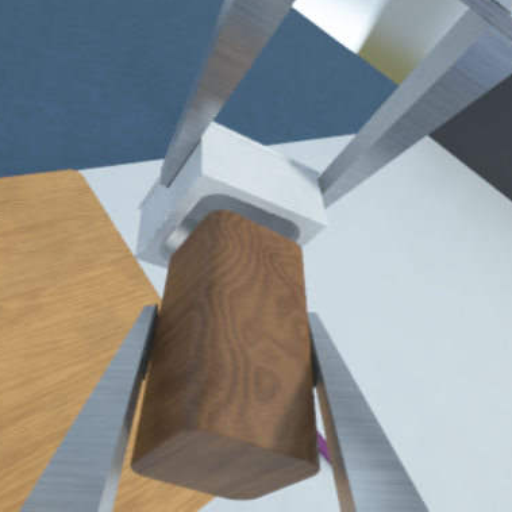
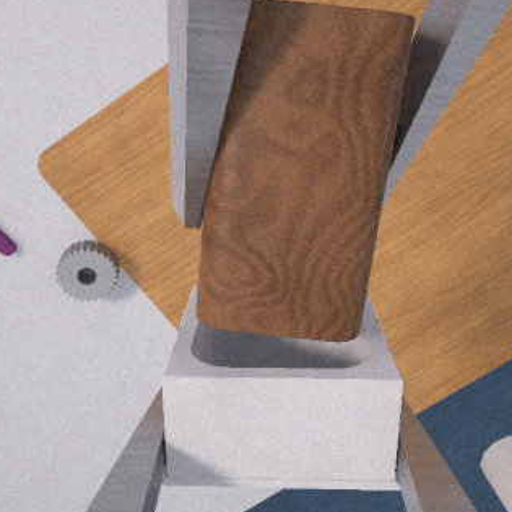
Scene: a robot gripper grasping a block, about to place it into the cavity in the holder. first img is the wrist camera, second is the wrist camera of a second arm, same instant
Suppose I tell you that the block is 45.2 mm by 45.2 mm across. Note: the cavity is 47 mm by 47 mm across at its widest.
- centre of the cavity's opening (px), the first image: (228, 242)
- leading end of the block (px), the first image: (234, 257)
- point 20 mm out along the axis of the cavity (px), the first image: (230, 281)
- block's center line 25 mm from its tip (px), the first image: (231, 307)
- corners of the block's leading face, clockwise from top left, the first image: (216, 202), (311, 248), (249, 301), (163, 264)
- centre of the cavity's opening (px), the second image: (280, 324)
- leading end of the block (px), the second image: (277, 301)
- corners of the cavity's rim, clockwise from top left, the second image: (211, 293), (347, 294), (369, 365), (193, 362)
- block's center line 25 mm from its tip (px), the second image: (287, 221)
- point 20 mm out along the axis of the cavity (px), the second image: (280, 263)
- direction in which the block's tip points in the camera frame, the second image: [-0.10, 0.95, 0.30]
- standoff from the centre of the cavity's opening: 9.0 mm
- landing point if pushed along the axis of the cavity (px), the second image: (276, 328)
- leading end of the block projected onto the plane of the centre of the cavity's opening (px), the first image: (233, 240)
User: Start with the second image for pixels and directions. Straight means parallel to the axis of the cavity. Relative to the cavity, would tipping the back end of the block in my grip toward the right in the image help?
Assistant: No
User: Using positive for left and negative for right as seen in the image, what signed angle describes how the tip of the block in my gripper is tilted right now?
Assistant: 6.0°
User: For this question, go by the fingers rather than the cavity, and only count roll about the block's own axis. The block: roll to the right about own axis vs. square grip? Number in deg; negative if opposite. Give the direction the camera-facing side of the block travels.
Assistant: -30.3
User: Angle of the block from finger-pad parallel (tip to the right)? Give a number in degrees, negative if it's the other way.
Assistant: -1.9
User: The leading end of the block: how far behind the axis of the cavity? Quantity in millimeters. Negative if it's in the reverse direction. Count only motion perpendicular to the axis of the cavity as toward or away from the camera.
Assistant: -2.6
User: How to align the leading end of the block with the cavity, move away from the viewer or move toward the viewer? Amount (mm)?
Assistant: 2.6 mm away
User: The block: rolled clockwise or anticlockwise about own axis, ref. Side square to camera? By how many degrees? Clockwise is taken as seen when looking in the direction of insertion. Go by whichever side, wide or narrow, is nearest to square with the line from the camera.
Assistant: 3.2 deg anticlockwise
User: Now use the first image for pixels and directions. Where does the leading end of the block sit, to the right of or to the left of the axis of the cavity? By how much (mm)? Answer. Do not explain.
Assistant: 2.3 mm right
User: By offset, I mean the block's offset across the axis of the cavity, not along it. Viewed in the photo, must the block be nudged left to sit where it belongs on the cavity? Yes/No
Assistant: Yes
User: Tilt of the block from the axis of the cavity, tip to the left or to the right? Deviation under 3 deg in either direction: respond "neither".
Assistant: right
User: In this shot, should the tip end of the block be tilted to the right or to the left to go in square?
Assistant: It should be tilted to the left.
